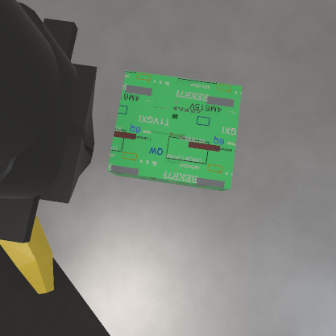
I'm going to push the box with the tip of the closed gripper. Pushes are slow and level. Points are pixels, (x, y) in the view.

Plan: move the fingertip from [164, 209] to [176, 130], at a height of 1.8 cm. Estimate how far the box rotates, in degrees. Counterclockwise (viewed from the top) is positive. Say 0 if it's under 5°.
0
